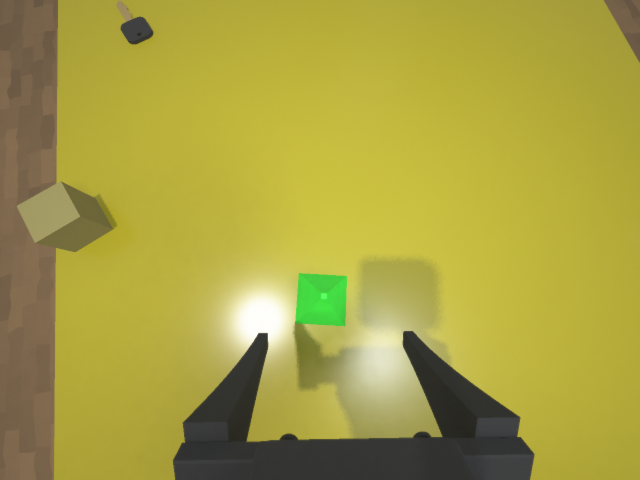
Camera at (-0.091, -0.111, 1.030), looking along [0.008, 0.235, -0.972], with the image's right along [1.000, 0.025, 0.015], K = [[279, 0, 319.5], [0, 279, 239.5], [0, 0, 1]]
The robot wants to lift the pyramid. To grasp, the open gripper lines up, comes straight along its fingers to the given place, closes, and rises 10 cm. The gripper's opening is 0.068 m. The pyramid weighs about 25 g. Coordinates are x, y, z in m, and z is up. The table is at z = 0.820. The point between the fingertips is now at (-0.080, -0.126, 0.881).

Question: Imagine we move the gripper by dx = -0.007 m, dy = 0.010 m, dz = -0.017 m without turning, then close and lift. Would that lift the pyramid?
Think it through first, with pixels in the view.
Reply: Open fingertips: (262, 317) and (381, 315)
Their height above the table: 0.045 m
Way in: clear.
Between the pads: nothing. They close 0.003 m to the side of it.
Answer: No.

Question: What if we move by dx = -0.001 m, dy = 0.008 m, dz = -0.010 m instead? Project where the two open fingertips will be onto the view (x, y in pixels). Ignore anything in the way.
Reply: (269, 322) and (394, 321)

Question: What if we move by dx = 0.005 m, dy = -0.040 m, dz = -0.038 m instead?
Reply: (282, 402) and (395, 400)
